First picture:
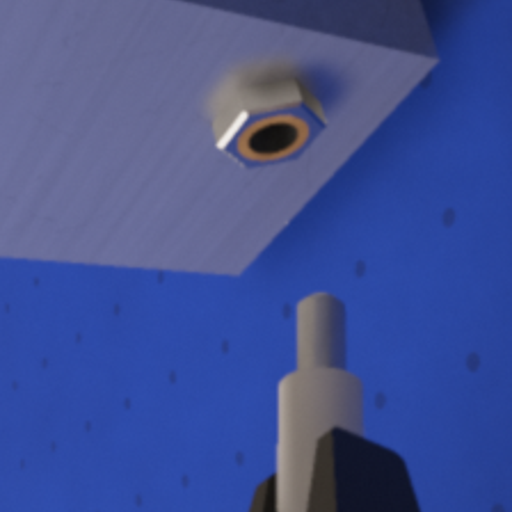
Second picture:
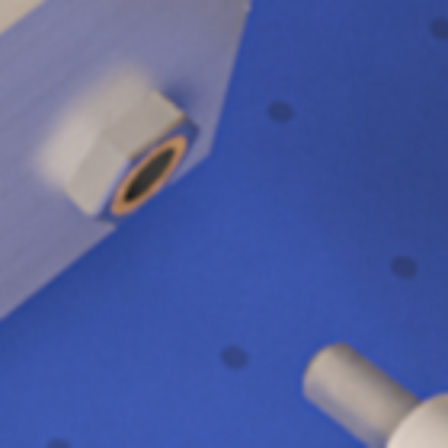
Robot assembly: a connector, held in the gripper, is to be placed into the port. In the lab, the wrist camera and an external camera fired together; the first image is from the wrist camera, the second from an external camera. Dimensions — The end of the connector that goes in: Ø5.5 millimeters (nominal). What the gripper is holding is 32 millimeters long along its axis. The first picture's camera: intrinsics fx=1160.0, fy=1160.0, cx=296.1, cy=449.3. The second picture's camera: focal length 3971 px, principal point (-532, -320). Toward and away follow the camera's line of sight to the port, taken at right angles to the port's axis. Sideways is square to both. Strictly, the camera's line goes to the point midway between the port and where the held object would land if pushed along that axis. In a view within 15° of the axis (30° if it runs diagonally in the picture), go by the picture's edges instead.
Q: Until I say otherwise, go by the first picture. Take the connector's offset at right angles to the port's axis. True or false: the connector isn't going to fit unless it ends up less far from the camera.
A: True
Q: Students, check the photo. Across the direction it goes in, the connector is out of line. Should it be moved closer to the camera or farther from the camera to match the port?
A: Closer
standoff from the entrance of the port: 21.0 mm
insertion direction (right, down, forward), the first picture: [-0.23, -0.92, 0.32]
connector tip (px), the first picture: (321, 301)
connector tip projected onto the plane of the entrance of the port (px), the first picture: (279, 147)
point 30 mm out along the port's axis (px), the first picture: (335, 366)
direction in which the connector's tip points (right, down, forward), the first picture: [0.01, -0.91, 0.42]
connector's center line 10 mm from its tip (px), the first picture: (321, 379)
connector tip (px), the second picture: (320, 365)
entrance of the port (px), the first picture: (273, 138)
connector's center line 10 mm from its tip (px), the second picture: (410, 435)
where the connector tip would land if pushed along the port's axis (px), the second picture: (135, 194)
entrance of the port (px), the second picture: (149, 175)
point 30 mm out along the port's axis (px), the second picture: (417, 422)
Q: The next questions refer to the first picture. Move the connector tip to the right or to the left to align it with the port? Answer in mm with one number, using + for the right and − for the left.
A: -0.4
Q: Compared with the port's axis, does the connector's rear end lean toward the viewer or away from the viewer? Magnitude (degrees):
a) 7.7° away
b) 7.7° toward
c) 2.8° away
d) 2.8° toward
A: b
